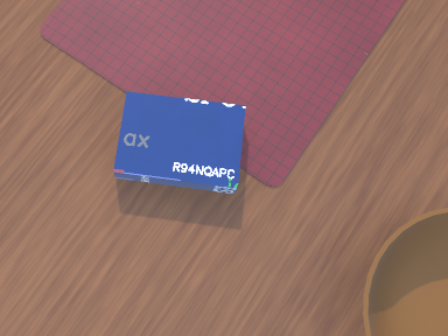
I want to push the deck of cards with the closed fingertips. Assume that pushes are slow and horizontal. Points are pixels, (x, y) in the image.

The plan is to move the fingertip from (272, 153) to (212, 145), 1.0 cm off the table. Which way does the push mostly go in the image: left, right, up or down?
left

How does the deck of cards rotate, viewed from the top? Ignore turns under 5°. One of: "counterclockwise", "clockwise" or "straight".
straight
